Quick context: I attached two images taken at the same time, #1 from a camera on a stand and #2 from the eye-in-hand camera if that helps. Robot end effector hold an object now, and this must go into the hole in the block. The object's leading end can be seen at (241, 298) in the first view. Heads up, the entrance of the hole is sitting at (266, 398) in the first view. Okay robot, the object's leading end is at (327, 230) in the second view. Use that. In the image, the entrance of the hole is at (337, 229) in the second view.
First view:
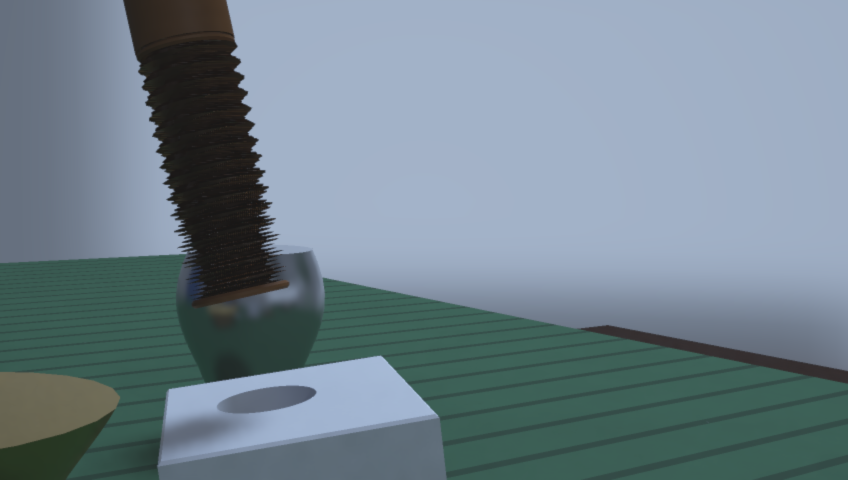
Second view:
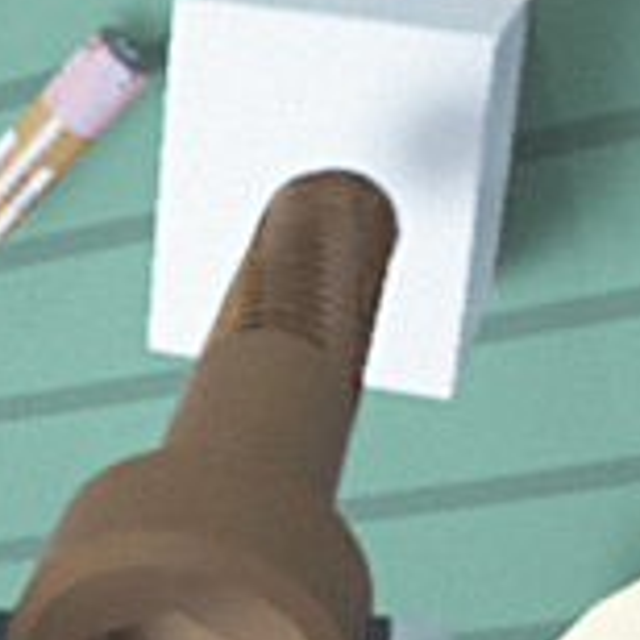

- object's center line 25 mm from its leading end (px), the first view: (213, 172)
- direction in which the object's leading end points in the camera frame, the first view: [0.22, 0.98, -0.02]
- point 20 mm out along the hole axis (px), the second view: (309, 265)
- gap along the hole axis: 22.0 mm
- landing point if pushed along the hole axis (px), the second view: (356, 193)
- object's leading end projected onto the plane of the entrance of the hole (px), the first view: (256, 407)
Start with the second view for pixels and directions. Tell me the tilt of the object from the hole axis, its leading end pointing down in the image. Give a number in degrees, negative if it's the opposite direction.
-8
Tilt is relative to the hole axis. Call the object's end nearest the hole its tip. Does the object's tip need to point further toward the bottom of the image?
Yes
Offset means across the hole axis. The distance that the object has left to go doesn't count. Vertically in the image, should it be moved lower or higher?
Lower
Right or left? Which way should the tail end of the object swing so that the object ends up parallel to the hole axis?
left
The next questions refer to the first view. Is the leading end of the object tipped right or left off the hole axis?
right
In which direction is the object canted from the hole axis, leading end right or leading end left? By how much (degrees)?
5 degrees right
